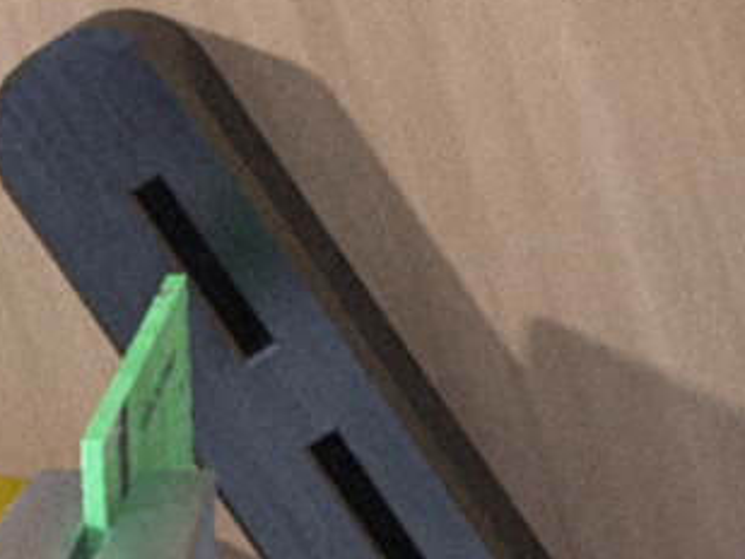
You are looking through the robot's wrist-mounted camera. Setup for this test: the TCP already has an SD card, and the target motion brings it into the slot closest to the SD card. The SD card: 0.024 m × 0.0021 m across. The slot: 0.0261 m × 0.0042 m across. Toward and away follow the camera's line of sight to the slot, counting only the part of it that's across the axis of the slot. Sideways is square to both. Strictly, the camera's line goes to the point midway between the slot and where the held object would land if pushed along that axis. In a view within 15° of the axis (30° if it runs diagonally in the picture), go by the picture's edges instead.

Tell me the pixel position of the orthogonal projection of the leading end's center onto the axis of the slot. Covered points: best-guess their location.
x=179, y=315

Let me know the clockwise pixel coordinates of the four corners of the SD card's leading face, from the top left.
x=168, y=275, x=186, y=275, x=193, y=463, x=175, y=463

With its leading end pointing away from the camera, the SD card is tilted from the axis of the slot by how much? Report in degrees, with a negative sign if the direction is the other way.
-6

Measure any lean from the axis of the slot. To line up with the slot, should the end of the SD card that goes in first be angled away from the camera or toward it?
away

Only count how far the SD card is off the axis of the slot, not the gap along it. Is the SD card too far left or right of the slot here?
right

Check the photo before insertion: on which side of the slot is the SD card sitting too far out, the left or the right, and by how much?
The right, 3.0 mm

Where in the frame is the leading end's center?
x=180, y=370

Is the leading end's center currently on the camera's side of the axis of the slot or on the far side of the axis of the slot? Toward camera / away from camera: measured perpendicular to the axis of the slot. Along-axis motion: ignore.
Far side

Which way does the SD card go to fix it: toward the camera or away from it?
Toward the camera, 5.9 mm.

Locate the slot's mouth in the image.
x=203, y=270

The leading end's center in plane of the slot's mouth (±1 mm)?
No

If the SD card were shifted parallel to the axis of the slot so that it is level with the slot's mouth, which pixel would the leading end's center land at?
x=204, y=321

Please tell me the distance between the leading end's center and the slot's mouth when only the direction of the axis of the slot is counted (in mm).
13.6 mm

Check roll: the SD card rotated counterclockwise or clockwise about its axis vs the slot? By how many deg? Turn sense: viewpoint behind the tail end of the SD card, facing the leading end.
Clockwise, 34 degrees

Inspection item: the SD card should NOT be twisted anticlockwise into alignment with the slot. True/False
False
